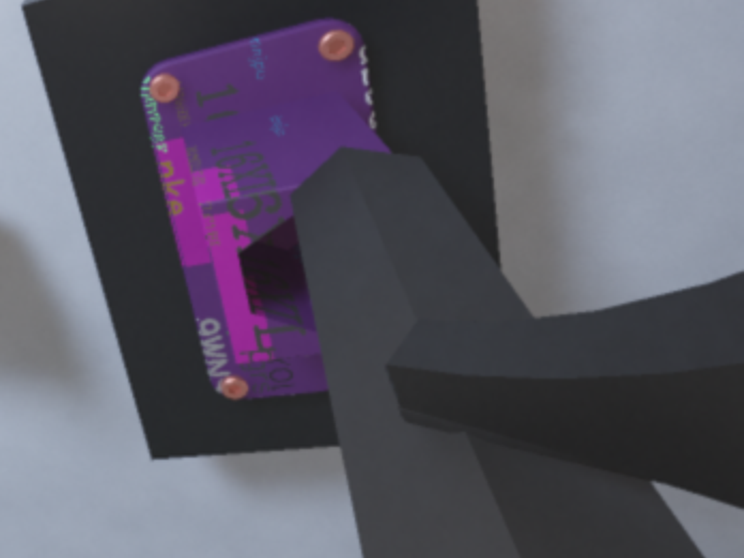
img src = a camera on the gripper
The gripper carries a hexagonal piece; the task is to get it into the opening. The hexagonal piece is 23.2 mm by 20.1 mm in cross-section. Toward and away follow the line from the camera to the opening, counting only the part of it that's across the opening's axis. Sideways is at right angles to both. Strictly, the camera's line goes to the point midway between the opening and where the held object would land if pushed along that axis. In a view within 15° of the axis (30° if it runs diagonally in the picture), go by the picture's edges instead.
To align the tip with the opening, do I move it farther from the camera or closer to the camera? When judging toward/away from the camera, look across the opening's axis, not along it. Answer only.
farther
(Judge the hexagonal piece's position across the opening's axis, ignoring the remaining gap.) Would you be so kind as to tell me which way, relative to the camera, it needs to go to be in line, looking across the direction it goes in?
Away from the camera
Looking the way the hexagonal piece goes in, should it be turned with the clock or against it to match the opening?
With it
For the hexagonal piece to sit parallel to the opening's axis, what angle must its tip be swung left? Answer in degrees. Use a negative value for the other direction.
4
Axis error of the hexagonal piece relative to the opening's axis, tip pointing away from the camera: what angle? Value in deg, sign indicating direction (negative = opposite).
6
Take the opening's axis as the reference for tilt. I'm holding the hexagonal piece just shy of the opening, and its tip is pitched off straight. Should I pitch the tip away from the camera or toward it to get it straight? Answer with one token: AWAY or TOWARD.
TOWARD
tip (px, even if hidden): [362, 204]
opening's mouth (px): [311, 273]
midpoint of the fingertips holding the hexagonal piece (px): [450, 492]
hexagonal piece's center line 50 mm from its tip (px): [428, 358]
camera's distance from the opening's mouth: 16.1 cm
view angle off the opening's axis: 32°
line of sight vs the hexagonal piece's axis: 23°
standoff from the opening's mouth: 1.5 mm
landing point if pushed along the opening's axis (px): [360, 200]
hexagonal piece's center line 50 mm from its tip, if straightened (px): [485, 386]
